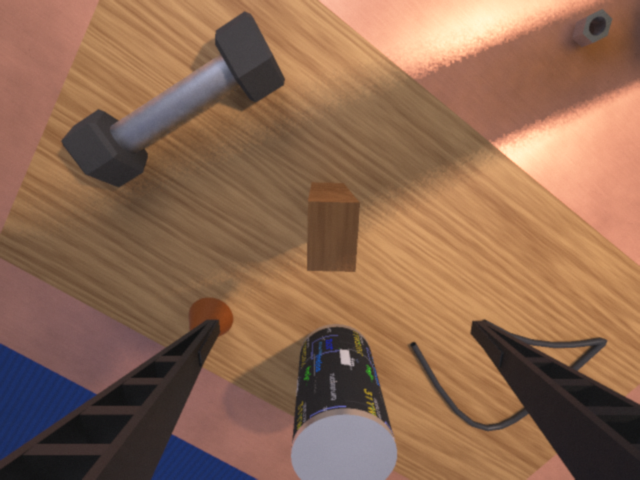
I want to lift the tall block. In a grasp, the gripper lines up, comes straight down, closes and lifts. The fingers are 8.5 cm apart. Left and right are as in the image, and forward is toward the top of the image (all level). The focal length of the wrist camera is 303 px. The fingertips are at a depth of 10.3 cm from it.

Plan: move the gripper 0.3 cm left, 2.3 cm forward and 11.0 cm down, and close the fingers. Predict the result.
It's held firmly, and lifts cleanly.

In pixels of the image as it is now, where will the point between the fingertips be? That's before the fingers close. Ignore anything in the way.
(327, 204)
